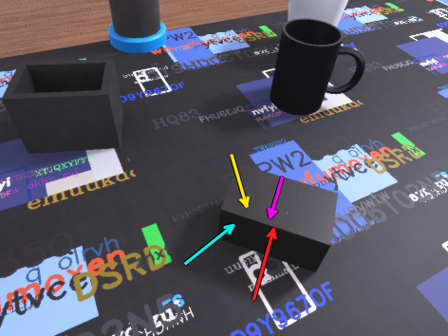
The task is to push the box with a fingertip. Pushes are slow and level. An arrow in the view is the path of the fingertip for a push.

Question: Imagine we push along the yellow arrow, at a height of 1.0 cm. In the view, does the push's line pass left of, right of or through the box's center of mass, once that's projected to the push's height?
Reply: Left of it

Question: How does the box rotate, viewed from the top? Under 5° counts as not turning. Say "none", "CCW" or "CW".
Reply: CCW
